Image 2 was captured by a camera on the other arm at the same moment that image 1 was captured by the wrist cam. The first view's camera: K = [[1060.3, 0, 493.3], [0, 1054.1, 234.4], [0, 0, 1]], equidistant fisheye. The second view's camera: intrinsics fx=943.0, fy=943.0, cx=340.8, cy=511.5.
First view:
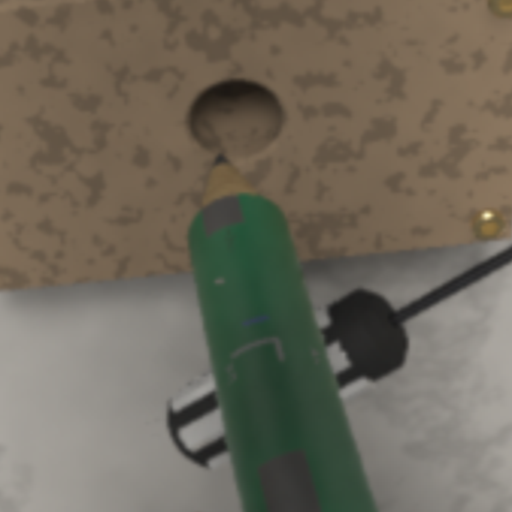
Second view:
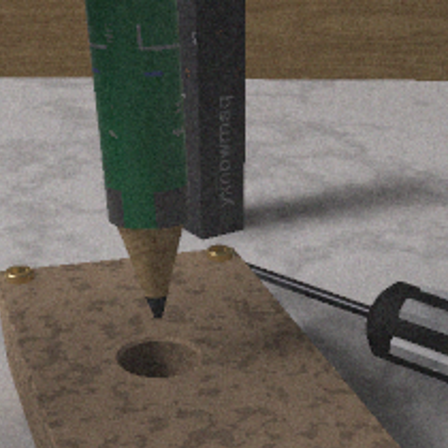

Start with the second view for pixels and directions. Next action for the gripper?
Swing the gripped object's rear end 6 degrees towards the camera, pivoting on its leading end. Shift the gripped object 3 mm away from the camera. Then push it straight in.
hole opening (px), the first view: (236, 122)
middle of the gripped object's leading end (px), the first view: (220, 157)
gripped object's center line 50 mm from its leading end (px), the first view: (274, 381)
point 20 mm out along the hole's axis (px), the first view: (241, 194)
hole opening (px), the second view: (159, 356)
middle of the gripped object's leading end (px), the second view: (158, 317)
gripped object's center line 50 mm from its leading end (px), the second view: (134, 42)
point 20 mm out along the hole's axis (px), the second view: (154, 266)
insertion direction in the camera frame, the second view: [-0.07, 0.79, 0.61]
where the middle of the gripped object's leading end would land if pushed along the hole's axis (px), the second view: (160, 363)
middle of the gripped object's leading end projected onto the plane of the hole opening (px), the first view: (218, 121)
